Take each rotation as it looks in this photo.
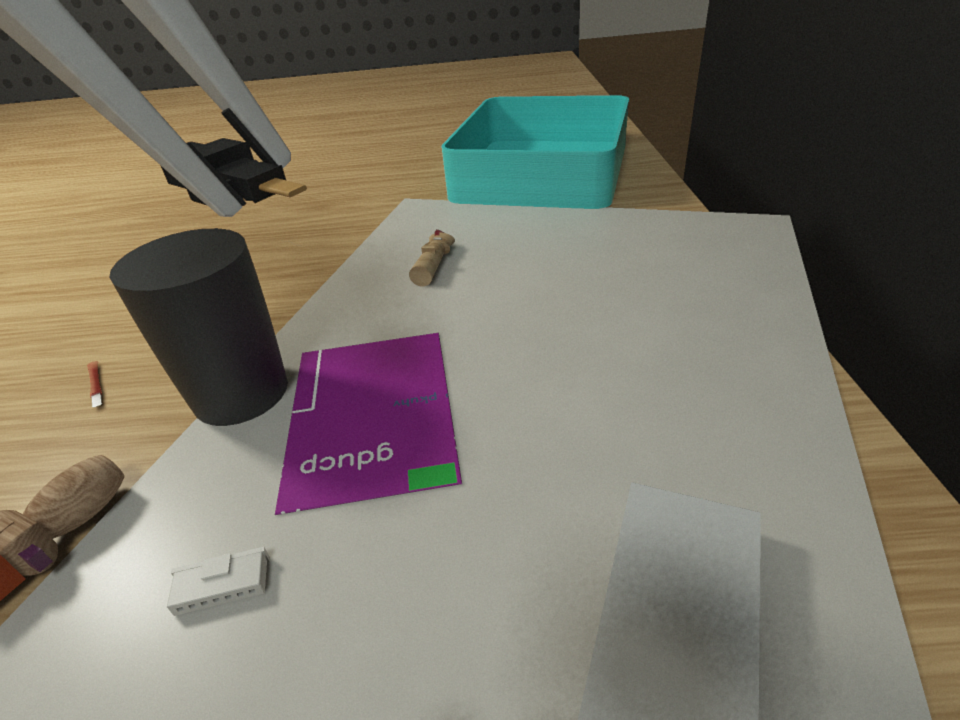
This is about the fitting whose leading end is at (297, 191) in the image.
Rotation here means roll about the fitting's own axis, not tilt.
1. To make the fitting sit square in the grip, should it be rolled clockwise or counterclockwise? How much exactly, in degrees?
counterclockwise, 19°
